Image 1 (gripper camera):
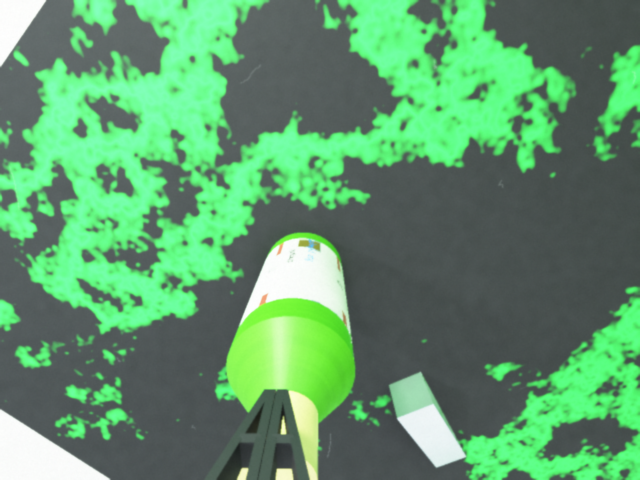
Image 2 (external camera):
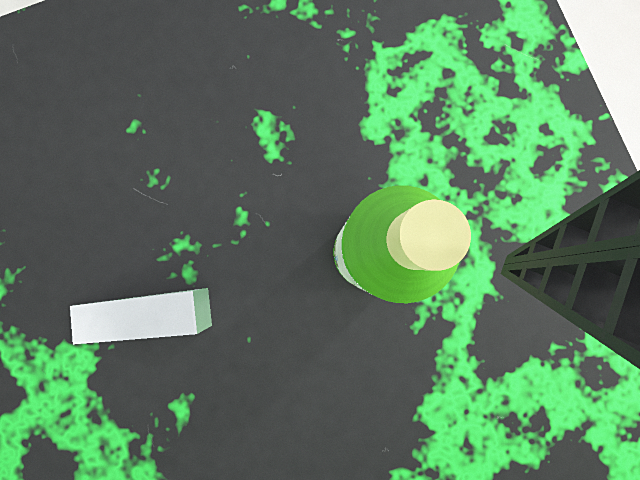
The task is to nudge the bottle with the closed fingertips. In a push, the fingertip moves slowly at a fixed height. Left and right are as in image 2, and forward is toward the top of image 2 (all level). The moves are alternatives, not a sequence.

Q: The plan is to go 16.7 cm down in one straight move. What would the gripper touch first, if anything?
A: The bottle

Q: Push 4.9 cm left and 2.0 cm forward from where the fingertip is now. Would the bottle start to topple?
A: Yes.
